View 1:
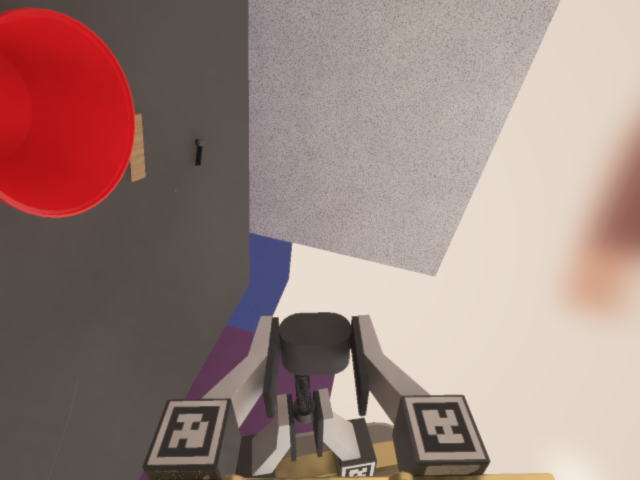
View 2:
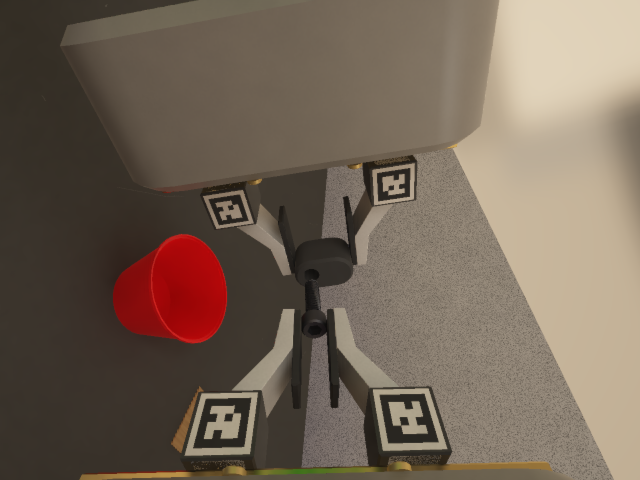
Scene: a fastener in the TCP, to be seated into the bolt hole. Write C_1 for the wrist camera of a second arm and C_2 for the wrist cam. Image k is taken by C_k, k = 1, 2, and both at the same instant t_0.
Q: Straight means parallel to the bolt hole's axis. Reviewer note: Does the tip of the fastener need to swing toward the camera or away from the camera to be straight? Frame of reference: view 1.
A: The tip needs to swing 2.3° toward the camera.
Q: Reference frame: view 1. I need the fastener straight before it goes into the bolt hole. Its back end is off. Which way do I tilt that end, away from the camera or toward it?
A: Away from the camera.
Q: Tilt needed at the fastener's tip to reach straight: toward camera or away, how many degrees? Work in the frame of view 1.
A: Toward, 2.3°
